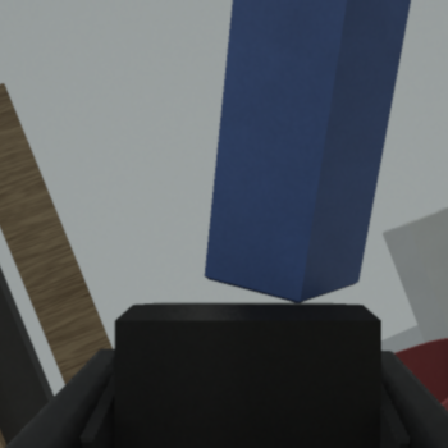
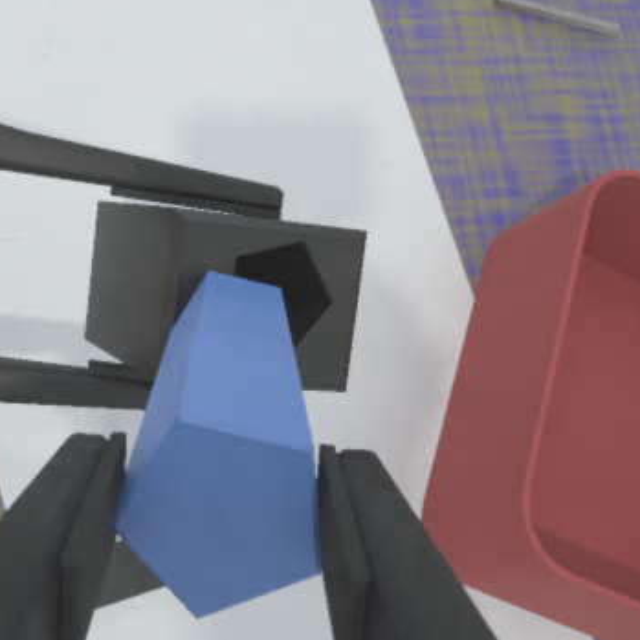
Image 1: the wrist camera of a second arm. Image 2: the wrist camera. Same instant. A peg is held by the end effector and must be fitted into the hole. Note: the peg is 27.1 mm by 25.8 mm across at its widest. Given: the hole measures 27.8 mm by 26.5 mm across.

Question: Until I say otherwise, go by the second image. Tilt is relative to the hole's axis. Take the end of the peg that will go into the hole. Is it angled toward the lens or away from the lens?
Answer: Away from the lens
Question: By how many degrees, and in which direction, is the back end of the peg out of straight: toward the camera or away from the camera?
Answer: 20°, toward the camera
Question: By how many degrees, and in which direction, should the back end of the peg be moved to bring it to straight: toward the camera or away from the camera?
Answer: 20°, away from the camera
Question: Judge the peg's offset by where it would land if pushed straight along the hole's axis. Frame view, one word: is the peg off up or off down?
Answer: down
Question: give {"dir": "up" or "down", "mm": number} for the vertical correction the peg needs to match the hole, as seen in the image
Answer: {"dir": "up", "mm": 9.5}
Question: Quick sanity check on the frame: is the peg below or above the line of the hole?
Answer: Below
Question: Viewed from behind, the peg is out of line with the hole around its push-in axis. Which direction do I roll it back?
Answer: Counterclockwise
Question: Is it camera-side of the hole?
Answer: Yes.
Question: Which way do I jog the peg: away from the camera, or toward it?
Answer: away
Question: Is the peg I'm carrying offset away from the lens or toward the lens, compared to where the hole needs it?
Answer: It's offset toward the lens.
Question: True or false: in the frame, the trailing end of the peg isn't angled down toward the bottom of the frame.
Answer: False
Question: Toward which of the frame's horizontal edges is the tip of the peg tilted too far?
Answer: Toward the top edge
